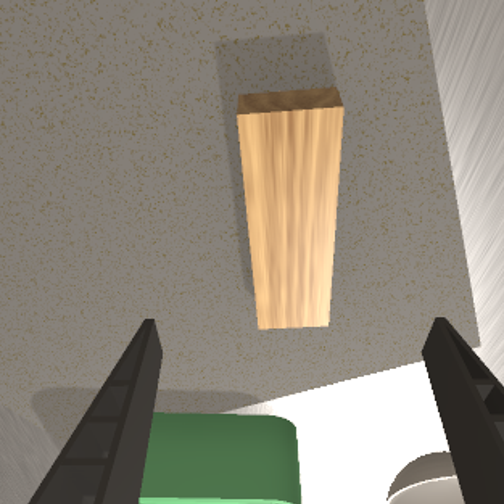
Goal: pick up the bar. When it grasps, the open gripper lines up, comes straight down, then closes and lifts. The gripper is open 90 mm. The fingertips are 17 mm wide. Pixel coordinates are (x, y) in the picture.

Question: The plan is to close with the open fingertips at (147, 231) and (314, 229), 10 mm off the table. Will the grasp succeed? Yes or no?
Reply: No
